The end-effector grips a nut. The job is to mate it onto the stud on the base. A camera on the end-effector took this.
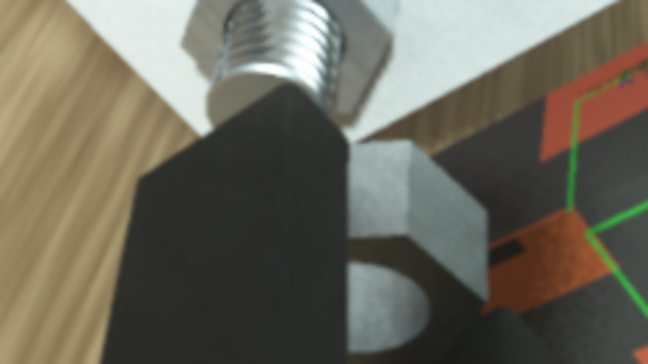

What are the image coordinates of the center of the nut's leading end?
(359, 215)
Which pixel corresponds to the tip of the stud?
(265, 116)
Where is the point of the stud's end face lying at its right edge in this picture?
(325, 128)
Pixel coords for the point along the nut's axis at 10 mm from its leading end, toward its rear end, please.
(354, 307)
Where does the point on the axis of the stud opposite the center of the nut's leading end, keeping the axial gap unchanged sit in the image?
(245, 197)
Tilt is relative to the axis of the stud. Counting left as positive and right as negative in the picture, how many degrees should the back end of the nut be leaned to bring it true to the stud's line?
4°
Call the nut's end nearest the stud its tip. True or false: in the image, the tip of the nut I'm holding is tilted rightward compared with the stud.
False
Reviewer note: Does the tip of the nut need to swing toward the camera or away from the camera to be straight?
The tip needs to swing 7° away from the camera.
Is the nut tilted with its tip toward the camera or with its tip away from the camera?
It's tilted 7° with its tip toward the camera.
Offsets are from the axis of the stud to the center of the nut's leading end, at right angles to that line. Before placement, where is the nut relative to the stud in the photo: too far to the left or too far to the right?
It's too far to the right.
